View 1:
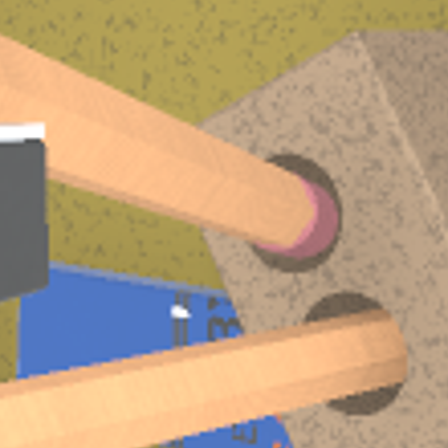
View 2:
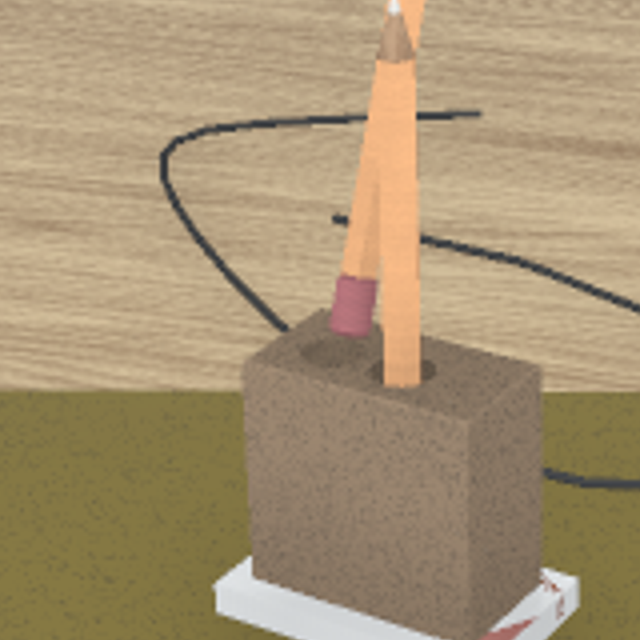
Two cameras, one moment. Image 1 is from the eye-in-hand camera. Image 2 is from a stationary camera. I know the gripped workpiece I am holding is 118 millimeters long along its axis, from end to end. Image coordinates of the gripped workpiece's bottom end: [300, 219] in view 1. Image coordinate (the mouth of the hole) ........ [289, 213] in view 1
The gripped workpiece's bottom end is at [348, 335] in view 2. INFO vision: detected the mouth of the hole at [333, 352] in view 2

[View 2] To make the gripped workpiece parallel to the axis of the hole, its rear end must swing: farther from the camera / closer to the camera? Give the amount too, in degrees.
17.9° closer
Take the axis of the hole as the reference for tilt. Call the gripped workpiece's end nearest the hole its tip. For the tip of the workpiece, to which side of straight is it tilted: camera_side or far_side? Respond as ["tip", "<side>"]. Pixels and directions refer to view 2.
["tip", "camera_side"]
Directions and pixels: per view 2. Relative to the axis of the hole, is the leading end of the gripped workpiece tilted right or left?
Left
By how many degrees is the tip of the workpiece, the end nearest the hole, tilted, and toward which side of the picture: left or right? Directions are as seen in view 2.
11.7° to the left
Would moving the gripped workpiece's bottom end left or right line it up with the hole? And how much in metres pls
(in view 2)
0.0030 m left
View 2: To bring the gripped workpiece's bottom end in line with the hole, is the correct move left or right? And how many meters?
0.0030 m left
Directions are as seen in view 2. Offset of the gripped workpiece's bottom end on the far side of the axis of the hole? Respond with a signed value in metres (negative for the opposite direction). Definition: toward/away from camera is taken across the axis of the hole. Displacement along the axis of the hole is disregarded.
0.0013
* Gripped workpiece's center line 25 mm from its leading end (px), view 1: [241, 196]
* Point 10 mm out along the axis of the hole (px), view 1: [236, 219]
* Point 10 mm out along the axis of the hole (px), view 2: [332, 305]
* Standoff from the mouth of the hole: 0.0030 m
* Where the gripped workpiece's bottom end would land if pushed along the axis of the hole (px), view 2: [349, 349]
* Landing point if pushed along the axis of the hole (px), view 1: [316, 217]
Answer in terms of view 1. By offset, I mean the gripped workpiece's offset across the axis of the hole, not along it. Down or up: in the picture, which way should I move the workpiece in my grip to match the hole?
up
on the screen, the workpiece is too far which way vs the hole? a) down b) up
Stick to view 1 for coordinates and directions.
a
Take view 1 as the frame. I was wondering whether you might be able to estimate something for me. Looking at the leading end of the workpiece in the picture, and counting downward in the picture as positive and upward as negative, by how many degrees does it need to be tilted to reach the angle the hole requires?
-6.6°
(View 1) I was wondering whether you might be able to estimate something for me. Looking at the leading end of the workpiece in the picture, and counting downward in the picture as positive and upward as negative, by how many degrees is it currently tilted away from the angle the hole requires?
+6.6°
